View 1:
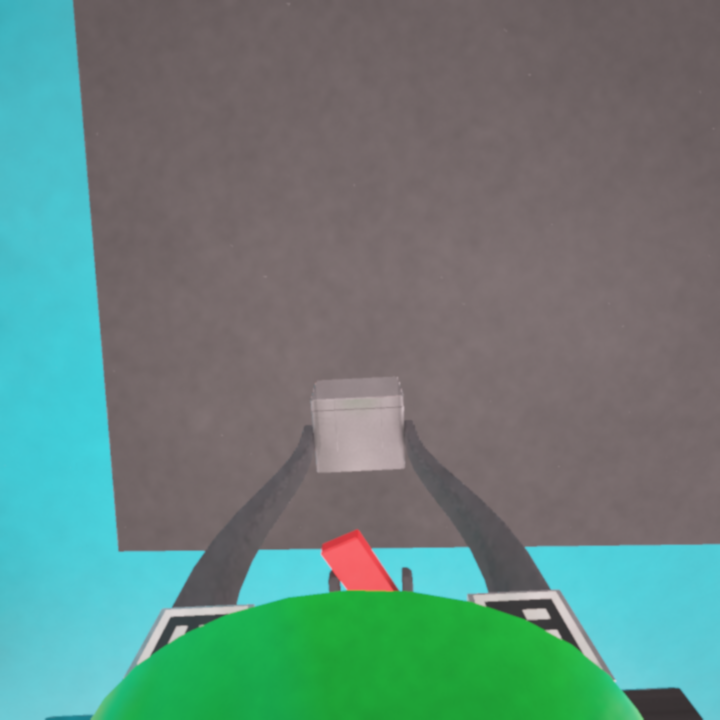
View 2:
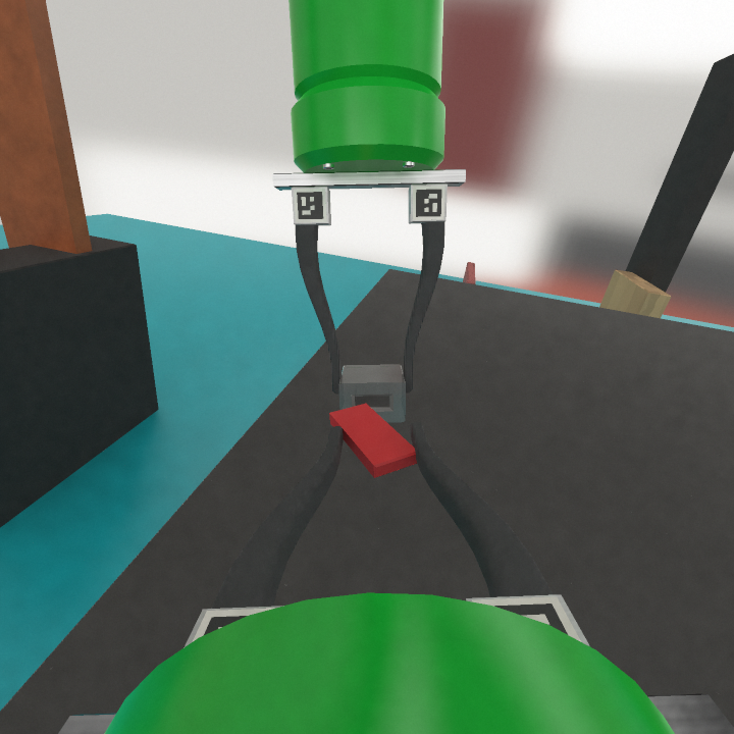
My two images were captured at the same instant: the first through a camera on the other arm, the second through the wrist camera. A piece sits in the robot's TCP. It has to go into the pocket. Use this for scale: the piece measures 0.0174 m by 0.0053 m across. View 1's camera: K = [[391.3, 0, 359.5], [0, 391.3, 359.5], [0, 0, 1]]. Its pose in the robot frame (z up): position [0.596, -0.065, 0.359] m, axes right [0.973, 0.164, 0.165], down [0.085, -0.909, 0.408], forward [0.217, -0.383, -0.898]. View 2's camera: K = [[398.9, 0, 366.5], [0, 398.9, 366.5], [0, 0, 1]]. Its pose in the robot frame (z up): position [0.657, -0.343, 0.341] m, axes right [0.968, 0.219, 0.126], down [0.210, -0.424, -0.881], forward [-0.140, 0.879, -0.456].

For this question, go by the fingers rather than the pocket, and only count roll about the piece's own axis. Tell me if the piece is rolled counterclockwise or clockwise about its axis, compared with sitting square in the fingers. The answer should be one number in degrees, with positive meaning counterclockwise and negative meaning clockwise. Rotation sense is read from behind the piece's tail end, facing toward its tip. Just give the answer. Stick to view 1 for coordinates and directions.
-0.8
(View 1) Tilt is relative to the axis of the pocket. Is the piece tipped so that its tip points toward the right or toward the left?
Its tip points toward the left.
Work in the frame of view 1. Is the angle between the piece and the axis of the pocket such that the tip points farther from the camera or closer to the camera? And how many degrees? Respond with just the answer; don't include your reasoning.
closer, 0.9°
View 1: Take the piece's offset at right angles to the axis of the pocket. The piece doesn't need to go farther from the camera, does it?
Yes, it does.
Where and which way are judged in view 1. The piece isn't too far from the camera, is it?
No, it isn't.
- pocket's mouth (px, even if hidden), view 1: (360, 455)
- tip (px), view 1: (338, 540)
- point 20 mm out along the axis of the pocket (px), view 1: (362, 496)
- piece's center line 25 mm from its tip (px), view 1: (367, 580)
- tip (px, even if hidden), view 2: (347, 412)
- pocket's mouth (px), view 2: (372, 403)
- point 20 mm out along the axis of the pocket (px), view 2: (372, 419)
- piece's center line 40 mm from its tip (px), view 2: (391, 458)
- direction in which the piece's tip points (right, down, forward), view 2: [-0.43, -0.31, 0.85]
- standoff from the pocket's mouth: 33 mm
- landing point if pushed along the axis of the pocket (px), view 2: (351, 385)
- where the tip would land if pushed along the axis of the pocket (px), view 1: (333, 470)
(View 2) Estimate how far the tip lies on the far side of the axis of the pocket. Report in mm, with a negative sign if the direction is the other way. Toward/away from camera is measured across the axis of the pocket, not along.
-9
